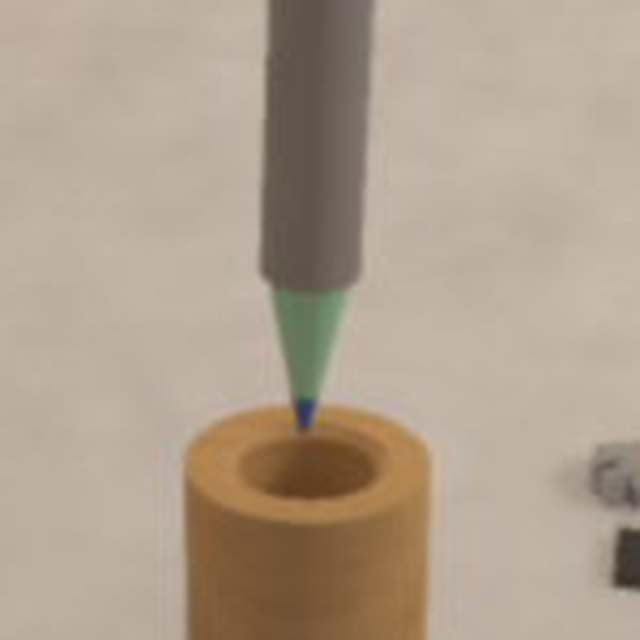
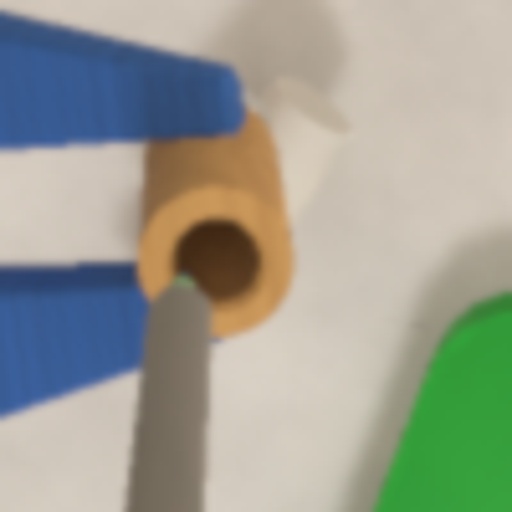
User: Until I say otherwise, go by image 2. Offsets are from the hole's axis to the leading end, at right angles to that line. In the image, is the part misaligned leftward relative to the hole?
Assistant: Yes
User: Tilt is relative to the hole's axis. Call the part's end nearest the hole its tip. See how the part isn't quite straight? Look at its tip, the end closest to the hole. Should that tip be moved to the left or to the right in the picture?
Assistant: Left
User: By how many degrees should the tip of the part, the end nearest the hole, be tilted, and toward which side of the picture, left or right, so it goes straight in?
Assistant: 2° to the left
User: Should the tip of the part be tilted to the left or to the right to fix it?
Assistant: The tip should be tilted to the left.
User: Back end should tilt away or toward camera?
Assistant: toward
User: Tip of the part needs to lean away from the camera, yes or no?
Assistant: Yes
